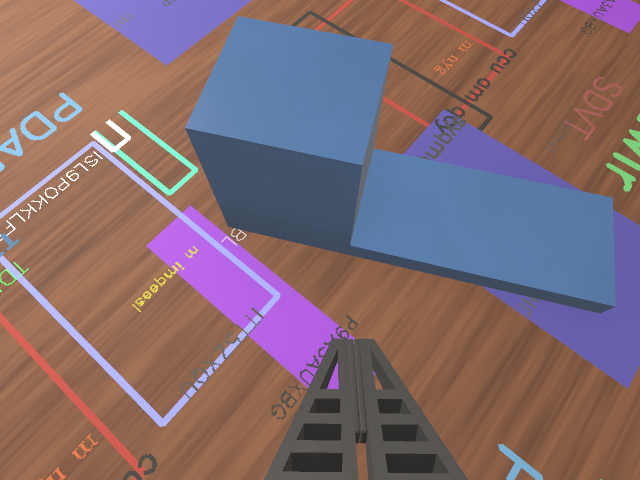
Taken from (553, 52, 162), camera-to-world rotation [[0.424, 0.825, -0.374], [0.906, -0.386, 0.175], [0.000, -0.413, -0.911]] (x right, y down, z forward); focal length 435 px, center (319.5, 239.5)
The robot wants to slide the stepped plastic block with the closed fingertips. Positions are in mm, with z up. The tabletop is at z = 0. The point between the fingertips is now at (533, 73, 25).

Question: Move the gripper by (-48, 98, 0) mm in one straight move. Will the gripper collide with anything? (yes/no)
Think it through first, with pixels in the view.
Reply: Path of the gripper's tip: (352, 344) to (521, 126)
Height above the table: 25 mm to 25 mm
Nothing is in the way.
Answer: no

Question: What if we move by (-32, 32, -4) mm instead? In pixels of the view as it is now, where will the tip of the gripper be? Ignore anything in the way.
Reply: (390, 226)
